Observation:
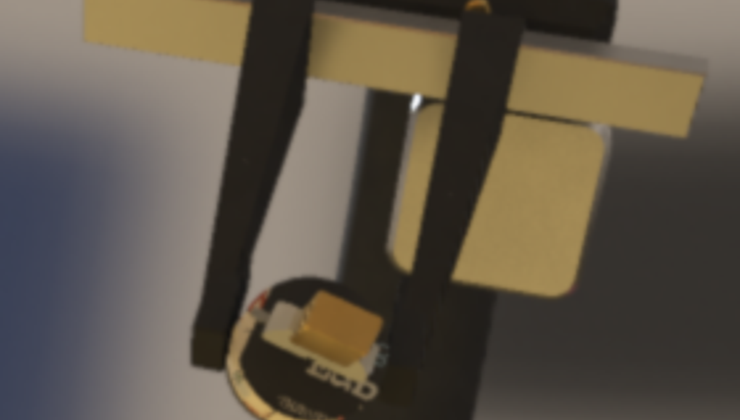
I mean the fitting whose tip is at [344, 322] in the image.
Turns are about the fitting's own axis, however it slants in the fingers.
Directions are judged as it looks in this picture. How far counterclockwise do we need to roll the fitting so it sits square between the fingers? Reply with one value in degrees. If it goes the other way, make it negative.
13
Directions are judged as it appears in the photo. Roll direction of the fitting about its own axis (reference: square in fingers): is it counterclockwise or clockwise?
clockwise
